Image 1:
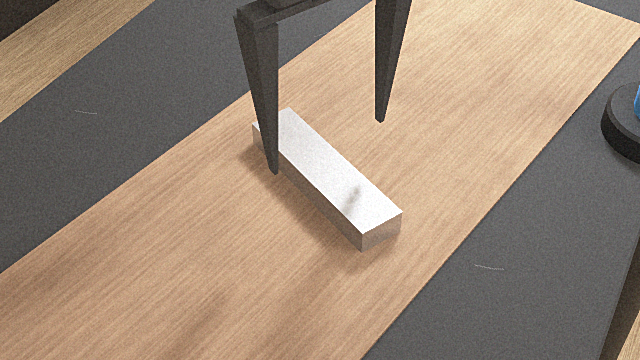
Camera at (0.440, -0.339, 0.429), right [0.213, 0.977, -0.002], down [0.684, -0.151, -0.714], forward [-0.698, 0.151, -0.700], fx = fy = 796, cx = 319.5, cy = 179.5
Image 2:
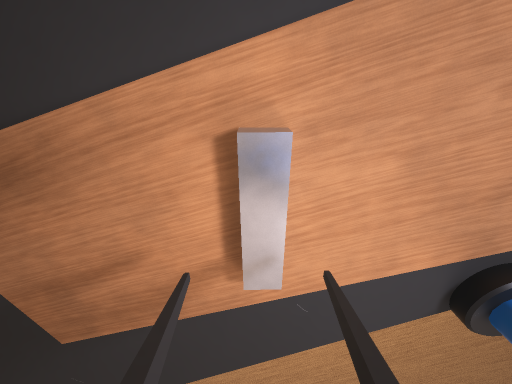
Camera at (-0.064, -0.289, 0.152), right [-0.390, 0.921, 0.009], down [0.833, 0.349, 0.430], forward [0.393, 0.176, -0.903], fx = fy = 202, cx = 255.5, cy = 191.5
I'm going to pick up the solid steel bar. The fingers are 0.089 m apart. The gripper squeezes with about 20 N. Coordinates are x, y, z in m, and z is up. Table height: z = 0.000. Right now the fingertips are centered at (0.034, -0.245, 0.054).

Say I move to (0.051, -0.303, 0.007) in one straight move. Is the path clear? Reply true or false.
false
